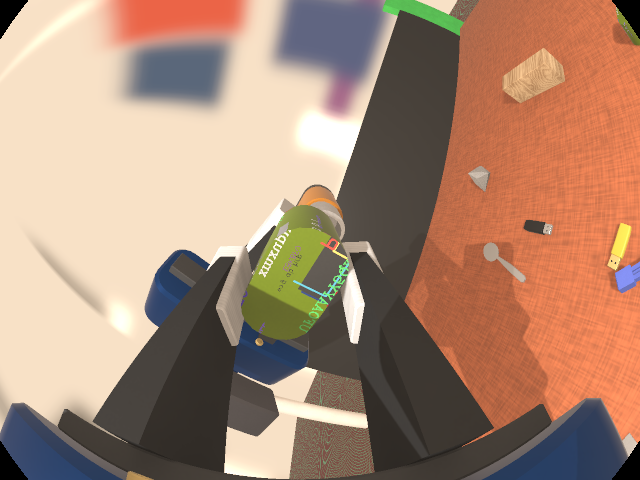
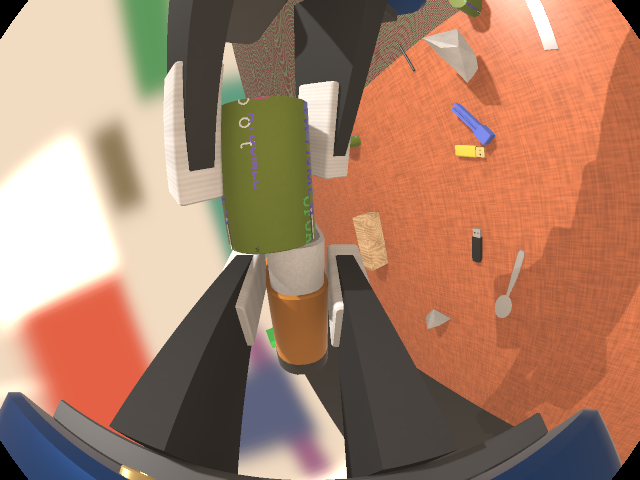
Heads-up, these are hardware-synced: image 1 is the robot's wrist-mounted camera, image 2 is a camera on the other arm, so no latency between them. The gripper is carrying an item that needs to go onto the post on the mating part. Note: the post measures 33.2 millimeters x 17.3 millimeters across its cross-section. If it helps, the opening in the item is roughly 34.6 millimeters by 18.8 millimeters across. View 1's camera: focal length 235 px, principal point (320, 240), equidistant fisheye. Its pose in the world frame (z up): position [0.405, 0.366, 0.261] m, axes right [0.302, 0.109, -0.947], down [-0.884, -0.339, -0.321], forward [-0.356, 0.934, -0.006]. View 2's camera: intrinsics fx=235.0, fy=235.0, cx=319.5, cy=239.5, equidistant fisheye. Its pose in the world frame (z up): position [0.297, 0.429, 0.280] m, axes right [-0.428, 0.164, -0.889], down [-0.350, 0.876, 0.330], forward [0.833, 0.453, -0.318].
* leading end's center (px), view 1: (295, 249)
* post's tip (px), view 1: (314, 245)
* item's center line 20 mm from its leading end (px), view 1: (293, 270)
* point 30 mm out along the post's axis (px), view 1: (317, 285)
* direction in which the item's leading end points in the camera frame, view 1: [-0.06, -0.32, 0.95]
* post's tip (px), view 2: (291, 227)
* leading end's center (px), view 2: (272, 229)
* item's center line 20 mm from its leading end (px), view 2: (265, 163)
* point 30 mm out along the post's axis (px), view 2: (288, 133)
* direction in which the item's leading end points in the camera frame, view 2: [0.06, 0.94, 0.33]
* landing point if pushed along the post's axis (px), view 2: (272, 234)
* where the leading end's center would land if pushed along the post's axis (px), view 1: (295, 247)
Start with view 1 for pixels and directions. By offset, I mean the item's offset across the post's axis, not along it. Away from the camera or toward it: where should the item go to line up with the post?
Toward it
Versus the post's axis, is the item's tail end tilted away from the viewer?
no
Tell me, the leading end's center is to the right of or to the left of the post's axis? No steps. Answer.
left
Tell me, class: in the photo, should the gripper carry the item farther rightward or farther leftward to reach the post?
It should carry it farther rightward.
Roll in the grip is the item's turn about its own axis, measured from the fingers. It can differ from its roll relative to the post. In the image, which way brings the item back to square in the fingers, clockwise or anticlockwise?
anticlockwise
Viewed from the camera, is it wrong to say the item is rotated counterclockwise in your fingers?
Yes
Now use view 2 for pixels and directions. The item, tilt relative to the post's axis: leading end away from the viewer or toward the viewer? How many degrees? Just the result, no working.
3.9° toward
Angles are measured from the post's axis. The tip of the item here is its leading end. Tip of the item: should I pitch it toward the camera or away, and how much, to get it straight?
Away, 3.9°
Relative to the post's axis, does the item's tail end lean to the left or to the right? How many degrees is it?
2.3° left
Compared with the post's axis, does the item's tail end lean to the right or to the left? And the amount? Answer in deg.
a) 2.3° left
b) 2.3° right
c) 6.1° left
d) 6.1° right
a
